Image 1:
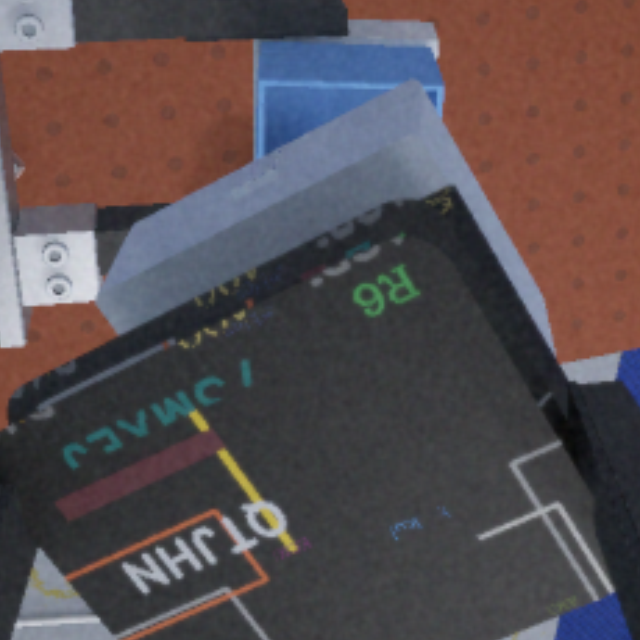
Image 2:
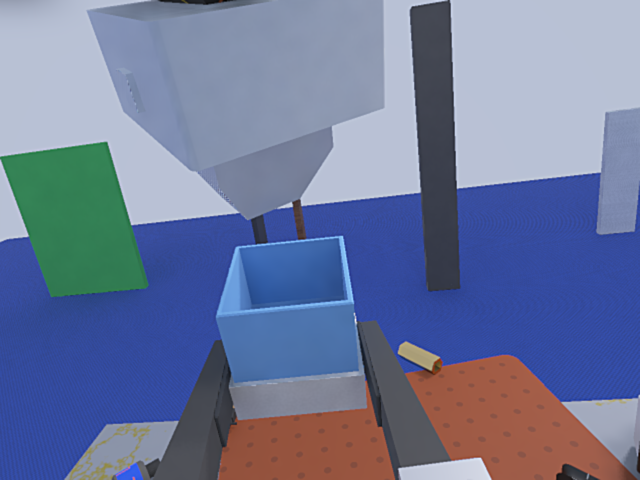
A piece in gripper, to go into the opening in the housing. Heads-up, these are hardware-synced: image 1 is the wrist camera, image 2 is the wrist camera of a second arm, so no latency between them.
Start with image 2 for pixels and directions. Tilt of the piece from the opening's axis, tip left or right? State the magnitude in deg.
Right, 1 degree
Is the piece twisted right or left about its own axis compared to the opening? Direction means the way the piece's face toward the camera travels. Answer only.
Right
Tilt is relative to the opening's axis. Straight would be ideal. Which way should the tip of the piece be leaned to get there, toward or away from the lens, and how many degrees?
Toward the lens, 5°
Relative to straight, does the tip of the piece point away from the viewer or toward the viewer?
away
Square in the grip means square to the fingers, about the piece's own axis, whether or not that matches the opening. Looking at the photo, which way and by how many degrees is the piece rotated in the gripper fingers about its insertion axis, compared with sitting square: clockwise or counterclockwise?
counterclockwise, 25°
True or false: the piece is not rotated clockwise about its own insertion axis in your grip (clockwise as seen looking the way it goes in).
True
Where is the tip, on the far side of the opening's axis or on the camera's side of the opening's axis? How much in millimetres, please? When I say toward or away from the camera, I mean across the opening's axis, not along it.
Camera's side, 0.6 mm
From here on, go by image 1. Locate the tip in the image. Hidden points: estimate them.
(347, 203)
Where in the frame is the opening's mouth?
(347, 168)
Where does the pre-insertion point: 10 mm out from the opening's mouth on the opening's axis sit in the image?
(349, 188)
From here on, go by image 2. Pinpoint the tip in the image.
(260, 198)
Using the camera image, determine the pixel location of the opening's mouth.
(286, 270)
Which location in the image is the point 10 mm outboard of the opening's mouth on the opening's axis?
(282, 241)
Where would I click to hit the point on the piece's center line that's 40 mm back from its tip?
(227, 33)
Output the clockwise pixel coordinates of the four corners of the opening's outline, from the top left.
(238, 247), (339, 237), (348, 300), (221, 312)
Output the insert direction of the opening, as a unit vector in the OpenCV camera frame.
[0.10, 0.87, 0.49]
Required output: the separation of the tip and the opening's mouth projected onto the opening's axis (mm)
24.5 mm
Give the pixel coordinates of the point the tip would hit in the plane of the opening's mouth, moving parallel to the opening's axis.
(274, 274)
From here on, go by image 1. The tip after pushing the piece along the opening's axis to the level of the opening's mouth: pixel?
(342, 151)
